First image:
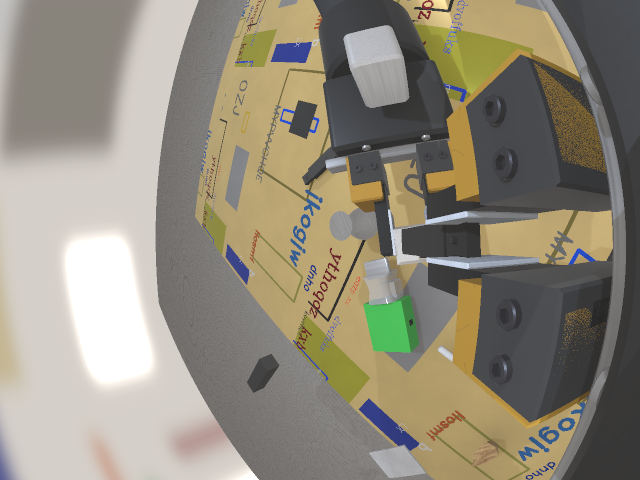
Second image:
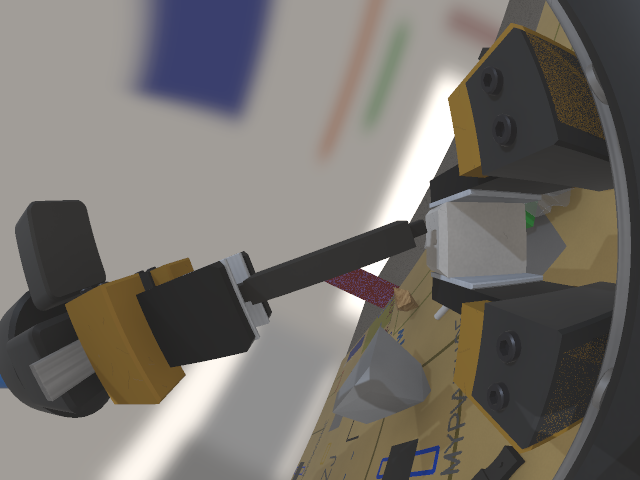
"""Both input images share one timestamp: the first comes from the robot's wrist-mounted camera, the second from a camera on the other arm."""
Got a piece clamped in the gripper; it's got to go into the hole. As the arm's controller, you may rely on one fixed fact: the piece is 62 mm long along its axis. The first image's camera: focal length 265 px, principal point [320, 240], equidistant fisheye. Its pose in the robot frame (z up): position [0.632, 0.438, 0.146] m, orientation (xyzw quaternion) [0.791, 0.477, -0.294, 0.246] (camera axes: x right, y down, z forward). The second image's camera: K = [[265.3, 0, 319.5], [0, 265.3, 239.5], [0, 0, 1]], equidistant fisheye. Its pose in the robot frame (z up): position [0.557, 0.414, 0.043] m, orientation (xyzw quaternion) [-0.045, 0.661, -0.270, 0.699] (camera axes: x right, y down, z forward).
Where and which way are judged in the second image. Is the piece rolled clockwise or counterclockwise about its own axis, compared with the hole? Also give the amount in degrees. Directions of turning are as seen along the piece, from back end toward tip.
Hard to tell from this view: somewhere between 26.0 deg clockwise and 5.0 deg counterclockwise. A closer look or another angle would help.
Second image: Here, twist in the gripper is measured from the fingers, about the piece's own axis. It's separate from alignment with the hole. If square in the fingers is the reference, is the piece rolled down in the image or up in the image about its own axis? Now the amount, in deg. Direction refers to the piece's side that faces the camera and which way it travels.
Hard to tell from this view: probably between 5.0 deg up and 27.0 deg down. A closer look or another angle would help.
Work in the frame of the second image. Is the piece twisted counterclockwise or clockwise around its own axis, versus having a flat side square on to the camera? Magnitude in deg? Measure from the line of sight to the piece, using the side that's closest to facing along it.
Unclear from this view: probably between 17.0 deg clockwise and 16.0 deg counterclockwise. I'd look again from closer, or from another side.
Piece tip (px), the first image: [405, 241]
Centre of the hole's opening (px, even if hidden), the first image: [411, 240]
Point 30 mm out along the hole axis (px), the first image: [412, 247]
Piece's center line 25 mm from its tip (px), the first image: [424, 240]
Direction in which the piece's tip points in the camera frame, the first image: [0.00, 0.01, 1.00]
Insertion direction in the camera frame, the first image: [0.32, -0.10, 0.94]
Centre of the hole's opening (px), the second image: [434, 237]
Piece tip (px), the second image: [423, 226]
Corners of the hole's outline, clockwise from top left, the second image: [432, 229], [436, 229], [436, 245], [433, 244]
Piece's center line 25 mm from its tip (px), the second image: [337, 258]
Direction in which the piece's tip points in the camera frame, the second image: [0.93, -0.35, -0.09]
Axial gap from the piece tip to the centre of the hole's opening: 3.1 mm
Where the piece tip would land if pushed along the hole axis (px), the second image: [434, 225]
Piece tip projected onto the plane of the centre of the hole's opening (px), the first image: [405, 240]
